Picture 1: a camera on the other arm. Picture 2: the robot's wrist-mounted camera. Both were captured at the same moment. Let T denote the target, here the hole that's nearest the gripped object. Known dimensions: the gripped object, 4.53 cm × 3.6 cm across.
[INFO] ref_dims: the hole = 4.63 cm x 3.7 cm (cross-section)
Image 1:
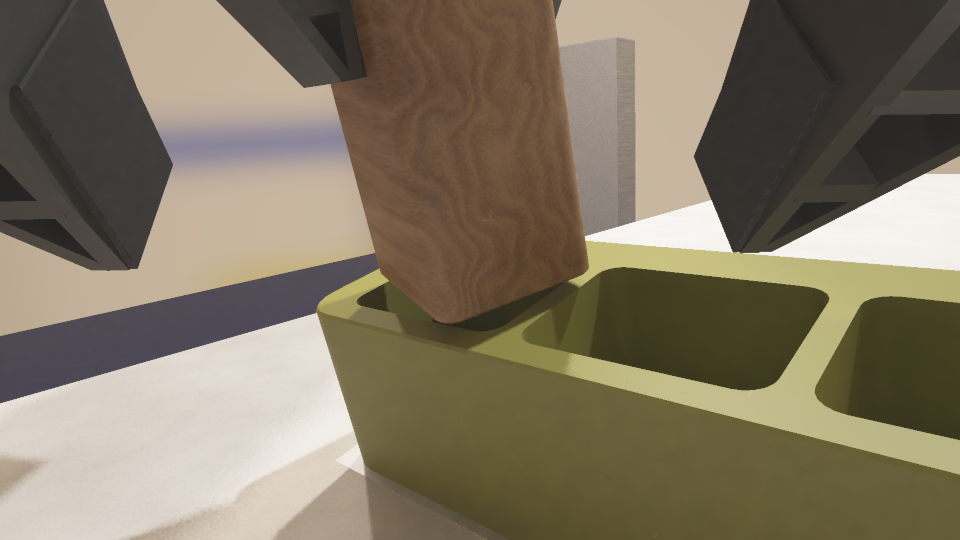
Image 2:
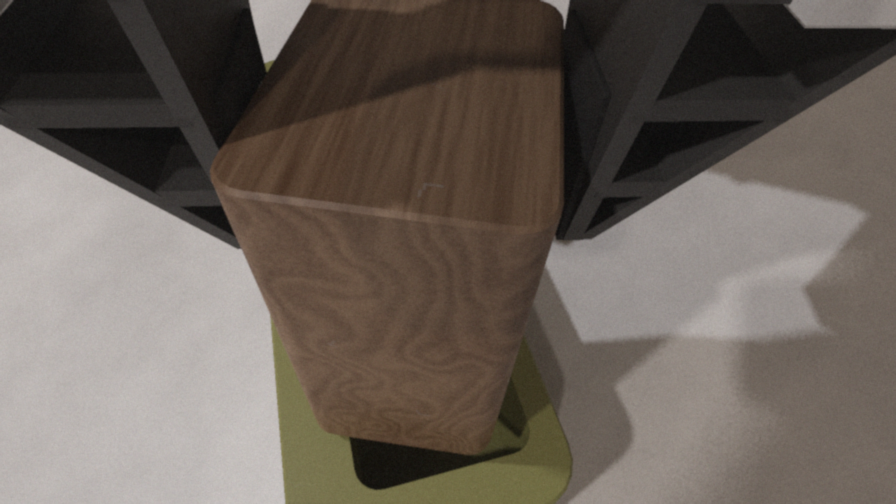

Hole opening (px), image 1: x=467, y=283
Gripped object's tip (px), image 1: x=477, y=270
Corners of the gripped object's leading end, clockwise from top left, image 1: x=379, y=271, x=499, y=230, x=594, y=270, x=445, y=327
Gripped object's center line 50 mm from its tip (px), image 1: x=430, y=46
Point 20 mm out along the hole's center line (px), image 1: x=449, y=203
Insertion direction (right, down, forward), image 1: [0.19, 0.92, 0.35]
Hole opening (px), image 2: x=423, y=367
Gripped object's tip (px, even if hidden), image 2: x=418, y=343
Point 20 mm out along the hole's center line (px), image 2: x=423, y=322
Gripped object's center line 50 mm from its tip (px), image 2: x=417, y=184
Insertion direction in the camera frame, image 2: [-0.04, 0.61, 0.79]
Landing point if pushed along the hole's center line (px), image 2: x=418, y=351
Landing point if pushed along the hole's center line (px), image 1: x=480, y=285
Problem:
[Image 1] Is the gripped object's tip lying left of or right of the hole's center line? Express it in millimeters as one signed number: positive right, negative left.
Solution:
2.9
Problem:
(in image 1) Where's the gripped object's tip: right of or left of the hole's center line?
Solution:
Right
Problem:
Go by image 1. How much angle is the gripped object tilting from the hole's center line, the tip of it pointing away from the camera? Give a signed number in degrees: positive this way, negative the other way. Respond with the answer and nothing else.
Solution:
0.0
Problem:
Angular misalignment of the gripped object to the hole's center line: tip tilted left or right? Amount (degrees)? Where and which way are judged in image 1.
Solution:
0.0°
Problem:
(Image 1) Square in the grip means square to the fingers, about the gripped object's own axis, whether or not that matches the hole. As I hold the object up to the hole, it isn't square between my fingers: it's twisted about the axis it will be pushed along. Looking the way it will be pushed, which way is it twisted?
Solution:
Clockwise
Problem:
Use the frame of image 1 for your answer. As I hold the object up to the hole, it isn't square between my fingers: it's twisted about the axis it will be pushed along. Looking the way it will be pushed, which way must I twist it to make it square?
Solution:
Counterclockwise
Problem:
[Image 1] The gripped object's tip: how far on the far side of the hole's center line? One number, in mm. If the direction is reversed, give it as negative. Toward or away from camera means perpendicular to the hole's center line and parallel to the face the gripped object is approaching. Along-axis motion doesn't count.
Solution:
-2.8
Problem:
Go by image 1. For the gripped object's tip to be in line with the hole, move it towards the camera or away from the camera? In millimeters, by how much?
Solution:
Away, 2.8 mm
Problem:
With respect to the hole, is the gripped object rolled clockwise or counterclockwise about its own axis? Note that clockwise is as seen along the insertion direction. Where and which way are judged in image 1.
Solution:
Clockwise
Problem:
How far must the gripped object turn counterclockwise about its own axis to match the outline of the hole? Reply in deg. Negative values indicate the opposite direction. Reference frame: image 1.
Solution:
23.2
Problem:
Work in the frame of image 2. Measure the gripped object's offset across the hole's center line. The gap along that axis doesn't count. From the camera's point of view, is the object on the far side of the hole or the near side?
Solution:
The far side
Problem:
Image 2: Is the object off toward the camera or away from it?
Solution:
away
